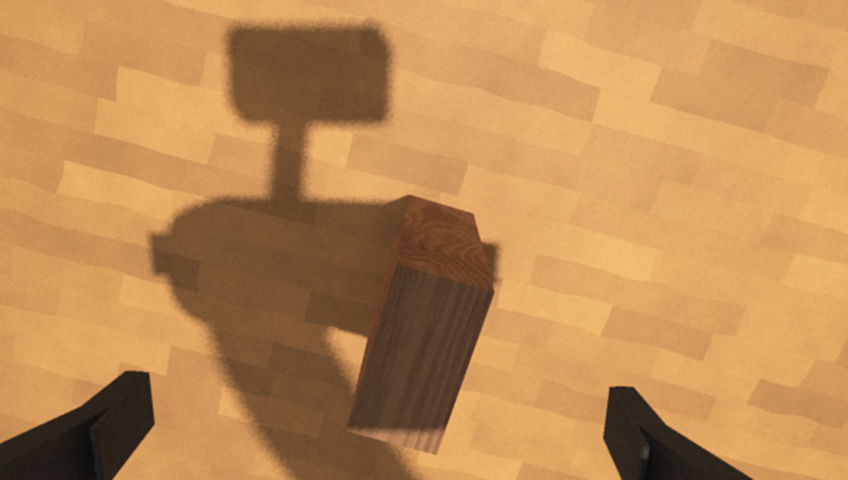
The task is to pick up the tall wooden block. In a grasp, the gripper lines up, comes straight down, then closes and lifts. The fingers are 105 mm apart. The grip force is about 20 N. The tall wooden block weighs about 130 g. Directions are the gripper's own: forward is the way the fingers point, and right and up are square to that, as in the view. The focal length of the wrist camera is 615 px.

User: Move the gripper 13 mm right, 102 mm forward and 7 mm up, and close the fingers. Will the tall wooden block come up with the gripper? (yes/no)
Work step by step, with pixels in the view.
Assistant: Open fingertips: (300, 245) and (571, 254)
Their height above the table: 62 mm
Way in: clear.
The fingers overlap it by 43 mm from their tips.
Width at the pads: 35 mm
Once gripped, the pads press on it about 5° from head-on.
Weight: about 130 g
Center of mass: (420, 303), 28 mm horizontally from the middle of where it's gripped
The pads can hold that.
Answer: yes

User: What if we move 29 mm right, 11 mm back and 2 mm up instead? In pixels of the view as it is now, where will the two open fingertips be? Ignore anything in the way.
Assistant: (262, 419) and (754, 434)

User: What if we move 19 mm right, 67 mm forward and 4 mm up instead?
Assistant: (294, 283) and (608, 293)

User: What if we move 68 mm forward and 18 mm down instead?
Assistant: (243, 340) and (547, 349)

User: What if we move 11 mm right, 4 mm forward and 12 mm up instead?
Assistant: (203, 342) and (653, 356)

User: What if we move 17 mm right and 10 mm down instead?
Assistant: (227, 439) and (671, 453)

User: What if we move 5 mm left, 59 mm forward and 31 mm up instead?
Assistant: (210, 209) and (548, 219)
